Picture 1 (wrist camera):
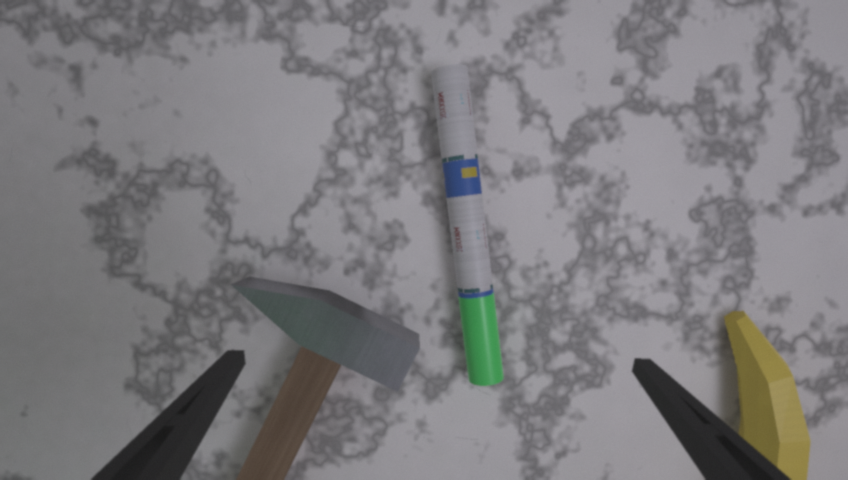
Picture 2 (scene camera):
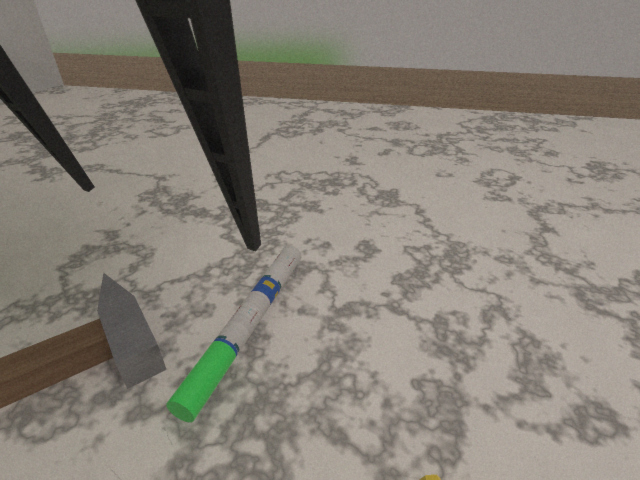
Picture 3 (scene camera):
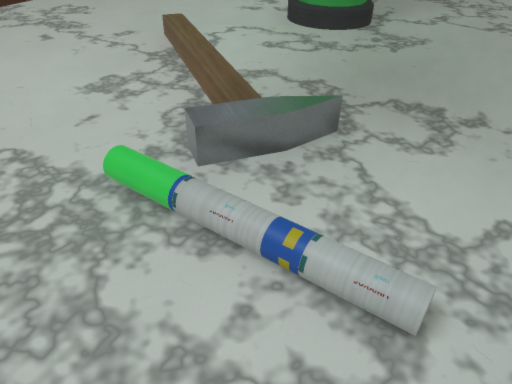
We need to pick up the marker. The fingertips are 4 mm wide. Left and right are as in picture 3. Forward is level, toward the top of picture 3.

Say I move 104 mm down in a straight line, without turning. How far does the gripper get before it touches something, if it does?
About 73 mm
